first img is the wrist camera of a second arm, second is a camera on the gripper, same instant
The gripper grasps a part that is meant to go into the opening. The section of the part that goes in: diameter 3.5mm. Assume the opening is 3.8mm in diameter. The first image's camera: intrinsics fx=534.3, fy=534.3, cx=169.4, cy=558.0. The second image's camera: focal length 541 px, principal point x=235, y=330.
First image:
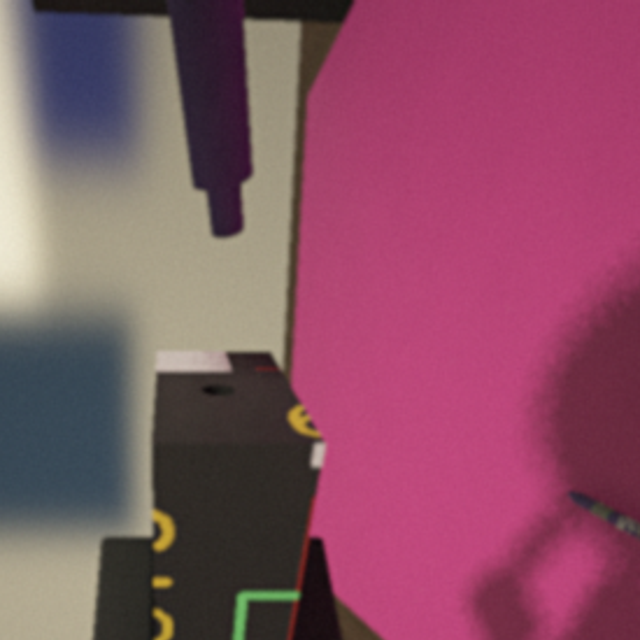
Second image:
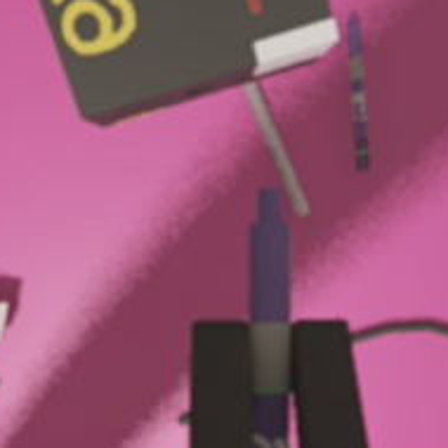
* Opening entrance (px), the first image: x=218, y=390
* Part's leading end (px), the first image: x=227, y=231
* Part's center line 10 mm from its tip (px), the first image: x=215, y=110
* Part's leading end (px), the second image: x=269, y=189
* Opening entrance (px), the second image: x=199, y=90
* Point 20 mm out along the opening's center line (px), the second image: x=242, y=237
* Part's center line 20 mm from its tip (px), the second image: x=269, y=331
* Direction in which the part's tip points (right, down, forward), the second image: [-0.01, -1.00, -0.10]
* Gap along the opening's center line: 14.8 mm
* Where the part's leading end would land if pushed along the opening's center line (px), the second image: x=239, y=78
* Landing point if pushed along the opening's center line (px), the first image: x=220, y=375
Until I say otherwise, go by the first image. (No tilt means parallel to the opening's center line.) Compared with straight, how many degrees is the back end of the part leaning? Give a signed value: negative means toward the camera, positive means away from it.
-17.2°
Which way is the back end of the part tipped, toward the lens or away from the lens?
Toward the lens
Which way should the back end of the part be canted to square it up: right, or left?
It should be canted right.
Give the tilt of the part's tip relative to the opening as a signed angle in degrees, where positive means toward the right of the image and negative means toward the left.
+9.5°
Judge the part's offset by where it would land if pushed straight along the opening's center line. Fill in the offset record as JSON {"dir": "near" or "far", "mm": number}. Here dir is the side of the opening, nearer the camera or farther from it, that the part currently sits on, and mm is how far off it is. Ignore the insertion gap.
{"dir": "far", "mm": 5.5}
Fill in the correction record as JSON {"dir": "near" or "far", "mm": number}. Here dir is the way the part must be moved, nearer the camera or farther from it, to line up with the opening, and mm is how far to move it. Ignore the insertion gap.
{"dir": "near", "mm": 5.5}
